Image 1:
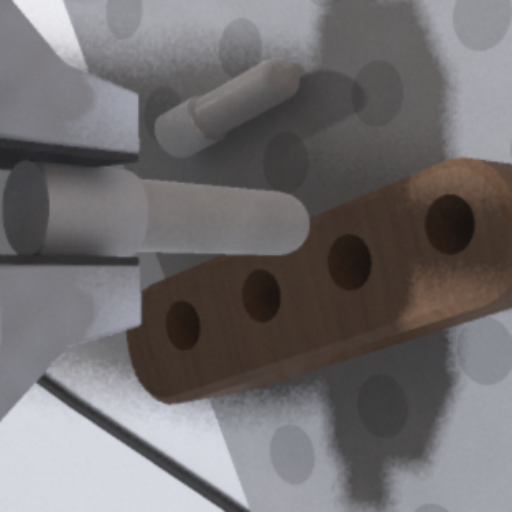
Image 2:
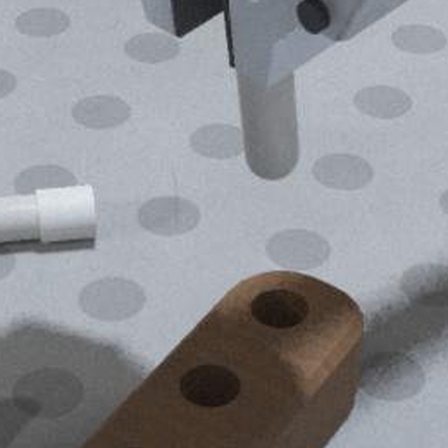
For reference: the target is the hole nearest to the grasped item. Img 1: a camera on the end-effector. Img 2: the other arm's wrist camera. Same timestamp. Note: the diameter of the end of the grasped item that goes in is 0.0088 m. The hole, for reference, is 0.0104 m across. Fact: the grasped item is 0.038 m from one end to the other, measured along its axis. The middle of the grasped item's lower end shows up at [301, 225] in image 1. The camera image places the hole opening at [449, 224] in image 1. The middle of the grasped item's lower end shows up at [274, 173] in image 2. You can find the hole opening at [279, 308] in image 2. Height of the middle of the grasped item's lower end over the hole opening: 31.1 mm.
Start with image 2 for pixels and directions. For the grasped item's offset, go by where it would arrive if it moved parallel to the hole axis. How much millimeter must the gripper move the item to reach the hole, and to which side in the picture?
2.1 mm to the right

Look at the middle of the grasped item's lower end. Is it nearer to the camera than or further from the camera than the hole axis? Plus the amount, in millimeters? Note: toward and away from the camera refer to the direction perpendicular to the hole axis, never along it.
2.8 mm nearer

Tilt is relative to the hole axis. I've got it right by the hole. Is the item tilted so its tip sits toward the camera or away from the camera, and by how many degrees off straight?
Tip away from the camera, 3°

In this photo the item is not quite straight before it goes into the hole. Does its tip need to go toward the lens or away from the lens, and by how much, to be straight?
Toward the lens, 3°

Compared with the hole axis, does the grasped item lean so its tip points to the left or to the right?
right

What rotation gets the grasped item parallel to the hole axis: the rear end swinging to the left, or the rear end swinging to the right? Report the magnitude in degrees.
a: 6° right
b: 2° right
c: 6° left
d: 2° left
a
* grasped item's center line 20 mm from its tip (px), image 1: [173, 217]
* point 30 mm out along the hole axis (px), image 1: [325, 221]
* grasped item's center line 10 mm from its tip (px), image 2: [269, 124]
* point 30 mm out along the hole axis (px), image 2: [287, 169]
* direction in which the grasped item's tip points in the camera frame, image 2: [0.09, 0.65, 0.75]
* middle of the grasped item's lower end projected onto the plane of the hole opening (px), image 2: [266, 318]
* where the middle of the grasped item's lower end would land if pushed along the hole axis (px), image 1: [433, 227]

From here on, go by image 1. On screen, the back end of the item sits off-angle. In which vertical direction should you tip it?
Down

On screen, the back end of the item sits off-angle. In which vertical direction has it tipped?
Up

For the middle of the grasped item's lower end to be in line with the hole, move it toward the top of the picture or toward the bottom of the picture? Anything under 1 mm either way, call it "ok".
ok

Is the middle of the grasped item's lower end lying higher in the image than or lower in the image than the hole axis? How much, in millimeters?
0.6 mm lower
